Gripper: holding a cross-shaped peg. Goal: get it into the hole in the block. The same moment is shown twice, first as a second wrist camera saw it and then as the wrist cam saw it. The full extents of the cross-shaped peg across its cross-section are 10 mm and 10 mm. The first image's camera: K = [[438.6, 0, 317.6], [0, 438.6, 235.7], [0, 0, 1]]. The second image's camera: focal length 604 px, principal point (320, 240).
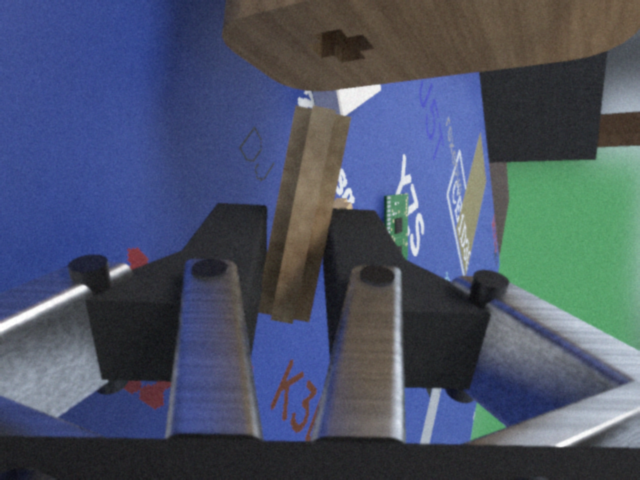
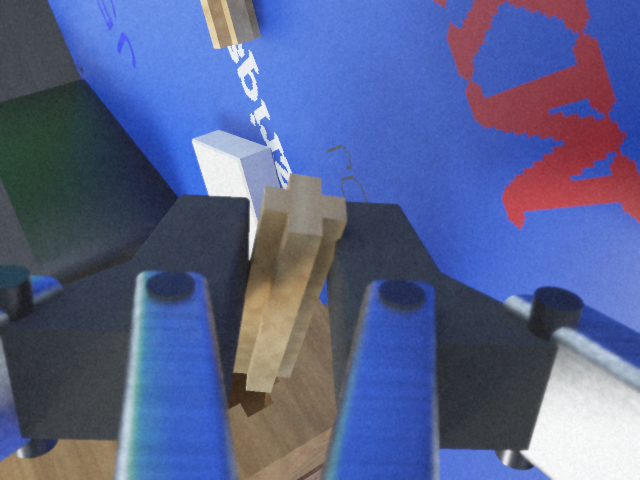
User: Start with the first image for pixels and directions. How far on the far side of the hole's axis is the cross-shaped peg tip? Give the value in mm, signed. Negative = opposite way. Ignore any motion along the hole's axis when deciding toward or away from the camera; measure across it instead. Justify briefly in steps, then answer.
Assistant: The first image: tip at (323, 113), hole at (340, 46)
The second image: tip at (260, 364), hole at (246, 383)
Let g be the gap along the axis, d the offset away from the first image's camera, and s the offset to the right in the first image
s ≈ -2.1 mm
In the first image it looks 11.1 mm out along the axis: 0.89 g + 0.45 d + 0.01 s = 11.1
In the second image it looks 3.2 mm out along the axis: 0.35 g + 0.94 d - 0.02 s = 3.2
Solving: g = 13.3 mm, d = -1.6 mm
Answer: -1.6

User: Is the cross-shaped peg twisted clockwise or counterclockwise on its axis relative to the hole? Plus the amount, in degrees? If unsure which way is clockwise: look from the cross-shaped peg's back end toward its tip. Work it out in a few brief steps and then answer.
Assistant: Across its tip, its midline runs from (295, 107) to (350, 119)
Matched to the hole, that would run from (300, 111) to (347, 115)
So it's rolled about 33° clockwise
Answer: 33° clockwise

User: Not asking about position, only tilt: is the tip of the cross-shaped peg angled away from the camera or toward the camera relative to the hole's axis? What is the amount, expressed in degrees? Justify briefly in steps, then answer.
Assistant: If it were straight, the cross-shaped peg would be seen about 71° from end-on
It's seen about 79° from end-on
Its back end leans 79 - 71 = 8° away from the camera, so its tip points toward the camera
Answer: 8° toward

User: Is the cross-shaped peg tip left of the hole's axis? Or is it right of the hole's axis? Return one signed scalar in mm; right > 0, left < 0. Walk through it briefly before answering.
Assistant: Tip at (323, 113), hole at (340, 46)
Gap along the axis ≈ 13.3 mm
Pushed straight in, it lands at (329, 41)
Its miss has a component of 11.4 px left
Scale that way ≈ 5.46 px/mm
Offset = 11.4 / 5.46 = 2.1 mm
Answer: -2.1

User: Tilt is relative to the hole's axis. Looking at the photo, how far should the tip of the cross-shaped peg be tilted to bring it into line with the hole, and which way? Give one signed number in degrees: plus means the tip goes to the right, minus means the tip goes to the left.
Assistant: -6°

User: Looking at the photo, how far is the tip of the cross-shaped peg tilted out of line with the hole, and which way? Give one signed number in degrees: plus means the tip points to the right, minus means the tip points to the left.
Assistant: 6°
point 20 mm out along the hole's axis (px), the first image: (331, 153)
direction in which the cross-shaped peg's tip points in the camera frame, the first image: [0.20, -0.98, -0.08]
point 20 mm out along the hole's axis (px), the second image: (248, 337)
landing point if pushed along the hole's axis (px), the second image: (257, 392)

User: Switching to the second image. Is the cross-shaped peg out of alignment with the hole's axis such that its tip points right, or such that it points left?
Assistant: left

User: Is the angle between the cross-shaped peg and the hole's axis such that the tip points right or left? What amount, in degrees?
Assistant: 6° left
